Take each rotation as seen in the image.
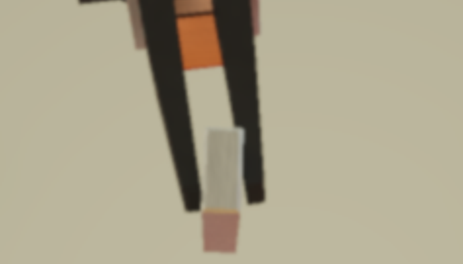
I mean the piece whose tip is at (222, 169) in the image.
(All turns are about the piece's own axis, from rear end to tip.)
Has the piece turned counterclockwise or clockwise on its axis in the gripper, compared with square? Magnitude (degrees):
10° clockwise
